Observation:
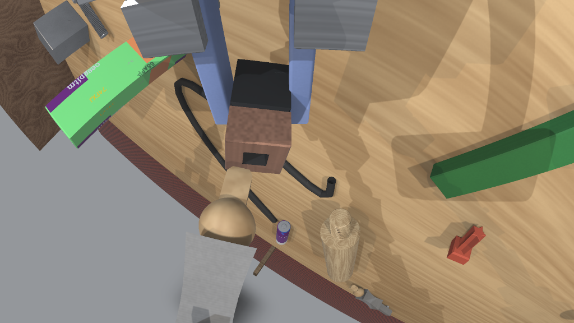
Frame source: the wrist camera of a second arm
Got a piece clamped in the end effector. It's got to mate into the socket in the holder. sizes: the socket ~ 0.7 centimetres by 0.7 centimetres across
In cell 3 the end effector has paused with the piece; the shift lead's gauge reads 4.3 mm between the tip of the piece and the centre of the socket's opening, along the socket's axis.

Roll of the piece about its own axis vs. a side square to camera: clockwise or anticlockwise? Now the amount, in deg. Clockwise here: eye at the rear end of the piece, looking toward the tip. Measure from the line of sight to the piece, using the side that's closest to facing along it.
Anticlockwise, 4°
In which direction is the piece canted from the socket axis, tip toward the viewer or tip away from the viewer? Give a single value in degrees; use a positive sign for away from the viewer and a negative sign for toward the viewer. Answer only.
5
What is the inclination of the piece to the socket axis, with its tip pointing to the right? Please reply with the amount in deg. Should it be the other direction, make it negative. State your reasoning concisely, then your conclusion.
Tip at (240, 172)
30 mm back along its center line: (214, 282)
If it were straight, that would be at (234, 285)
The difference has a component of 19.0 px to the left
At about 4.26 px/mm, that's 19.0 / 4.26 = 4.5 mm
Its rear end leans asin(4.5 / 30) = 9° that way, so its tip points to the right
So: 9
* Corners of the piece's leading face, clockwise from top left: (233, 165), (249, 169), (248, 177), (232, 174)
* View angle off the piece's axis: 61°
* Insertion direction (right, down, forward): [0.00, -0.88, 0.47]
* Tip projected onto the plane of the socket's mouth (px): (242, 158)
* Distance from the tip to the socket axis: 3.7 mm
